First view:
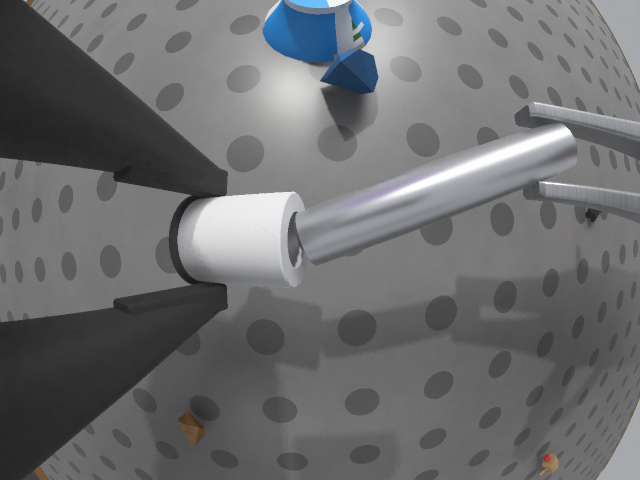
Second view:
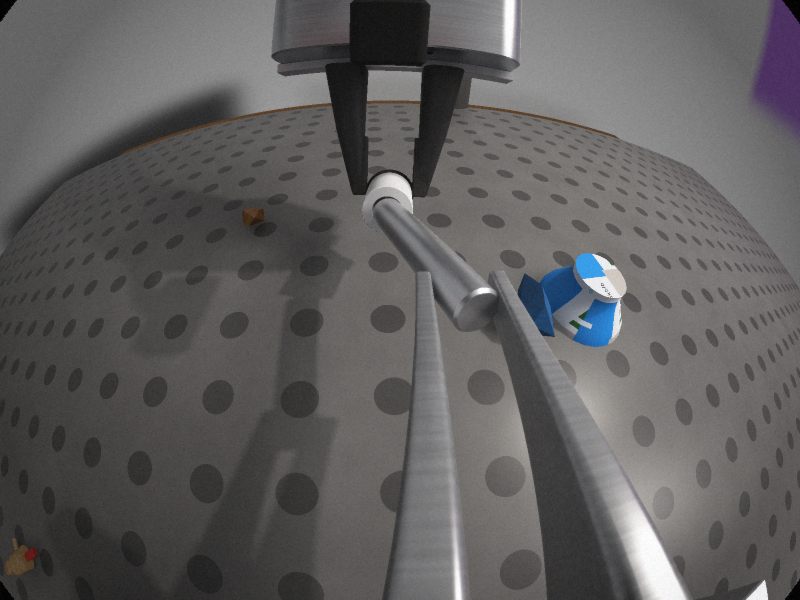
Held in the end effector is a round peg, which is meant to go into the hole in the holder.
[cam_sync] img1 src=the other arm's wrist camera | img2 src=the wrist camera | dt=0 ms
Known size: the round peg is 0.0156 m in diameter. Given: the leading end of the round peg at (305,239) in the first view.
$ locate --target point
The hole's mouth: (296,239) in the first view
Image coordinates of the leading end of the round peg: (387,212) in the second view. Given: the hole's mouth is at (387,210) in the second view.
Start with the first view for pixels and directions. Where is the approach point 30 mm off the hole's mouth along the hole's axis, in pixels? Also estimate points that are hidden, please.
(406,239)
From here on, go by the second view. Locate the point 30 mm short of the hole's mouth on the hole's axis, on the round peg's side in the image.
(384,234)
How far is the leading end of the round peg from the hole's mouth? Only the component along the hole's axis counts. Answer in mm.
2.5 mm
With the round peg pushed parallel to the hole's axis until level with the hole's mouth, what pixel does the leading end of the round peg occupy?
(387,210)
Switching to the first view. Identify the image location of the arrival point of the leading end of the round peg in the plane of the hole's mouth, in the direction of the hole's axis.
(296,239)
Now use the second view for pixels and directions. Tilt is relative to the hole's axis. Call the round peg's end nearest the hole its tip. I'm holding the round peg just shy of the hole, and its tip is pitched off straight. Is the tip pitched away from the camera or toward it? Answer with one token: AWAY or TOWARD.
AWAY
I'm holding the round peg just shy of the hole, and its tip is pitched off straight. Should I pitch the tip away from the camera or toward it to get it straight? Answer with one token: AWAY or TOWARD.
TOWARD
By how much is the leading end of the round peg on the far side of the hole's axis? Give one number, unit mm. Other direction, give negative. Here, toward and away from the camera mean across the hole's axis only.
-0.1
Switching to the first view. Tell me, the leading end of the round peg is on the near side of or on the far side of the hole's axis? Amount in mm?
Near side, 0.1 mm
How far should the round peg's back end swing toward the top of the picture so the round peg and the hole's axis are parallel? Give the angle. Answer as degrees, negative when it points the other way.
-19.7
